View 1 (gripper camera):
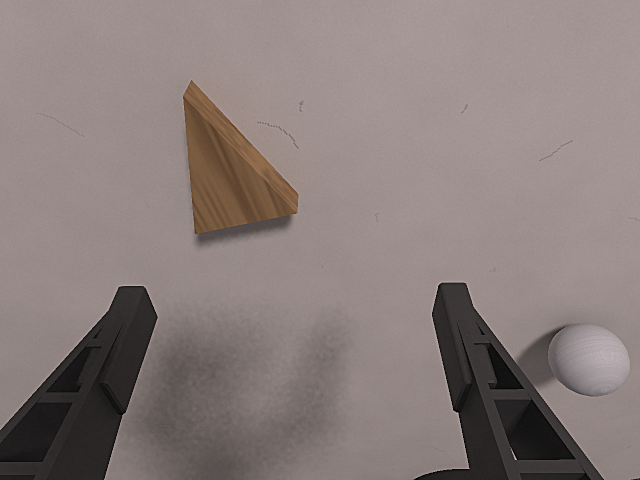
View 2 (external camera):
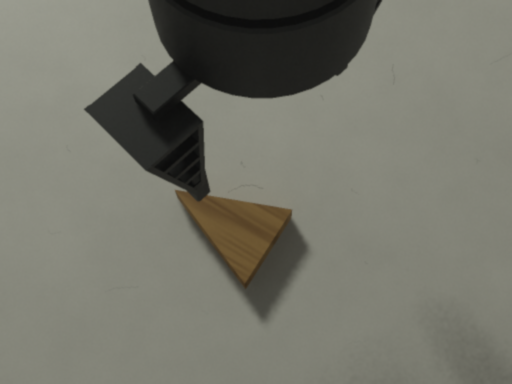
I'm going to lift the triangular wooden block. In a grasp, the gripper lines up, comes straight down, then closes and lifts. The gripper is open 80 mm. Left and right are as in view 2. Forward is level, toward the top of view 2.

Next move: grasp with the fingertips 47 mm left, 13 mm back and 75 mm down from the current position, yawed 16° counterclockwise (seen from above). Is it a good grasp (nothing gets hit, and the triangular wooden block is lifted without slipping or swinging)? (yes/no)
yes
